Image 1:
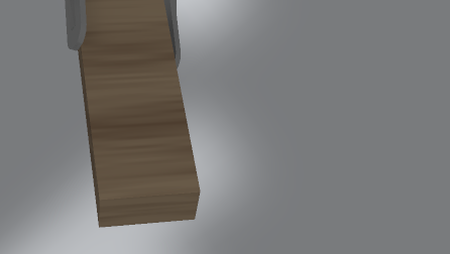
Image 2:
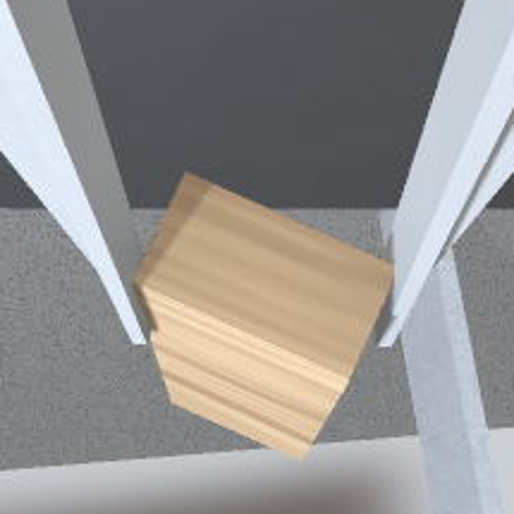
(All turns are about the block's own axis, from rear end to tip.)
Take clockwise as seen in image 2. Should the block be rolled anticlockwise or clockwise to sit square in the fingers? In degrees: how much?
Anticlockwise, 24 degrees
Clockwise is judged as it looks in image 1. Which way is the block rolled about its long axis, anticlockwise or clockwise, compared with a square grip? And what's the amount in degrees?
Anticlockwise, 24 degrees
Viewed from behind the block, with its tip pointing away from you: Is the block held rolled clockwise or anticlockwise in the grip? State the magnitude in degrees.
Clockwise, 24 degrees
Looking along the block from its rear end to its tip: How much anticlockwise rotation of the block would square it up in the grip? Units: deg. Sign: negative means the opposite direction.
24
